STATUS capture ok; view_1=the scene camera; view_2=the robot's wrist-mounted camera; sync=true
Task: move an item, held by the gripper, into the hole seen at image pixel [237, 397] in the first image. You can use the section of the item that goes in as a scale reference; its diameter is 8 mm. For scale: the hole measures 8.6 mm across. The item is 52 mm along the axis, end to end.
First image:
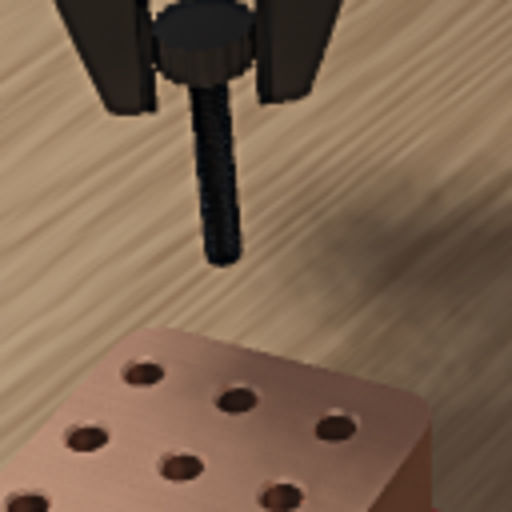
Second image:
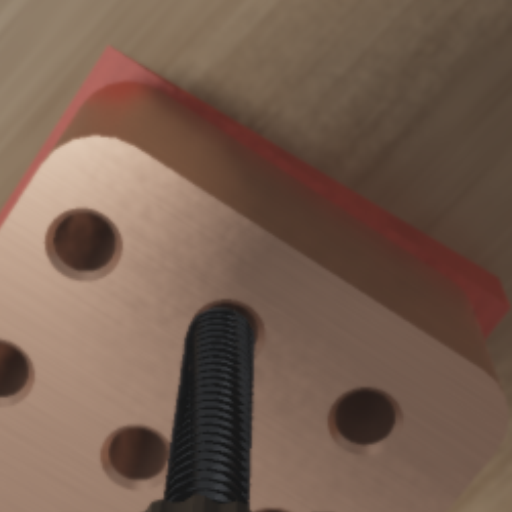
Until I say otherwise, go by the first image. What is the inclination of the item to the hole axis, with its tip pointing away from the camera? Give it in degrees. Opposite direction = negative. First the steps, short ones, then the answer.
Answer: If it were straight, the item would be seen about 56° from end-on
It's seen about 53° from end-on
Its back end leans 56 - 53 = 3° closer to the camera, so its tip points farther from the camera
Answer: +3
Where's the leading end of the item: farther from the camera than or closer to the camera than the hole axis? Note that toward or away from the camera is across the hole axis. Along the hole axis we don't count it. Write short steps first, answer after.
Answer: The first image: tip at [223, 256], hole at [237, 397]
The second image: tip at [220, 336], hole at [227, 334]
Let g be the gap along the axis, d the offset away from the first image's camera, and s the offset to the right in the first image
s ≈ 0.4 mm
In the first image it looks 28.6 mm out along the axis: 0.78 g + 0.62 d = 28.6
In the second image it looks 0.3 mm out along the axis: 0.42 g - 0.9 d - 0.09 s = 0.3
Solving: g = 27.0 mm, d = 12.2 mm
Answer: Farther
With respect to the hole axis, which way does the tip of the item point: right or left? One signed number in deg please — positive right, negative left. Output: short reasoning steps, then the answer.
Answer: Tip at [223, 256]
50 mm back along its center line: [203, 32]
If it were straight, that would be at [199, 26]
The difference has a component of 3.7 px right
At about 5.44 px/mm, that's 3.7 / 5.44 = 0.7 mm
Its back end leans asin(0.7 / 50) = 1° that way, so its tip points left
Answer: -1
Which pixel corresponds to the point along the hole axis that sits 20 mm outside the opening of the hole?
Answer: [228, 319]
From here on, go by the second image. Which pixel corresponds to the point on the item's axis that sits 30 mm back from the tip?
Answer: [207, 490]
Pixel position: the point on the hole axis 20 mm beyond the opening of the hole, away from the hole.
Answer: [219, 404]
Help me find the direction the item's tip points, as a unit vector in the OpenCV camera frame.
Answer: [0.02, -0.33, 0.94]
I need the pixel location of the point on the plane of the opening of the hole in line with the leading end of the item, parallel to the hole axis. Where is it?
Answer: [230, 252]
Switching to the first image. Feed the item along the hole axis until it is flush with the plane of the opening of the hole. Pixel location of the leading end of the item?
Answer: [235, 361]
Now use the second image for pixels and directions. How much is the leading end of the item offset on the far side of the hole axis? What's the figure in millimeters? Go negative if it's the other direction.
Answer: -12.2
